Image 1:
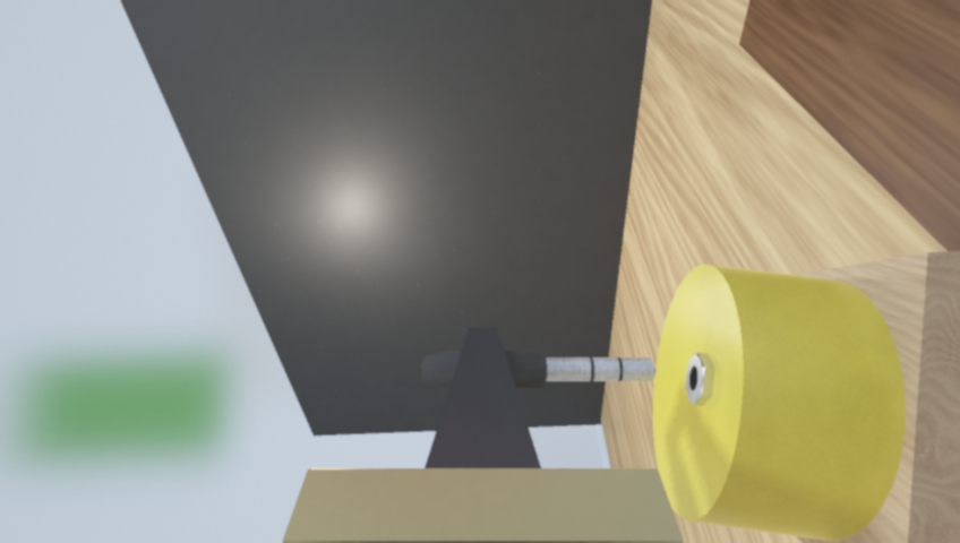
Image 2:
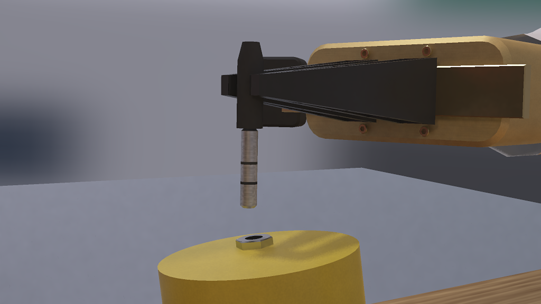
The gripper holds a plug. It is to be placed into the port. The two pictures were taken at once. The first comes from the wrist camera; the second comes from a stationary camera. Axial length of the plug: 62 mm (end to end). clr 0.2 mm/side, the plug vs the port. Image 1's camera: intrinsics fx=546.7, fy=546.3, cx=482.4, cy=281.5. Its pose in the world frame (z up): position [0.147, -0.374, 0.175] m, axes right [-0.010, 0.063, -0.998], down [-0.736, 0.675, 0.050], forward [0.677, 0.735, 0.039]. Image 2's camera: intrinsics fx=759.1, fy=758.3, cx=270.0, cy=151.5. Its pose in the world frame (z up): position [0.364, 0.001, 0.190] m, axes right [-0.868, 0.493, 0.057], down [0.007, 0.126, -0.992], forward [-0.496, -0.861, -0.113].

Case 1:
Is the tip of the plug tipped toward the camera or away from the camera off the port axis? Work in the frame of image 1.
away
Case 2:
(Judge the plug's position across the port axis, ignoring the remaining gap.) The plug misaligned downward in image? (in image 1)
No
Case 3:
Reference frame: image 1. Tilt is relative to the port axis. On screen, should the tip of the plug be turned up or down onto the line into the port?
down
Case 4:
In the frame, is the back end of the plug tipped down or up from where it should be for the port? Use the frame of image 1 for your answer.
down
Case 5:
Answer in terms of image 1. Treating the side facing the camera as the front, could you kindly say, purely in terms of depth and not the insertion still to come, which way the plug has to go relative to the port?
Toward the back
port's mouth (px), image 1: (693, 378)
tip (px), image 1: (653, 369)
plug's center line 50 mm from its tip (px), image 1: (468, 369)
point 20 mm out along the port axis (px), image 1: (619, 368)
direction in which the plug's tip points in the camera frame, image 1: [1.00, 0.00, 0.00]
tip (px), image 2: (248, 207)
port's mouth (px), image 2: (253, 237)
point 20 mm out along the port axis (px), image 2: (247, 185)
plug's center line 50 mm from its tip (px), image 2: (250, 74)
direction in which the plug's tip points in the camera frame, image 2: [-0.02, 1.00, 0.06]
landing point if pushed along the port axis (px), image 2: (251, 236)
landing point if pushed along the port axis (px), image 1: (696, 374)
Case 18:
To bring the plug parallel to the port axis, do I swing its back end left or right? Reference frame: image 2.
left
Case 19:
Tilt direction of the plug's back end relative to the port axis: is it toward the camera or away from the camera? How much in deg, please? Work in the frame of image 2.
away, 1 degree
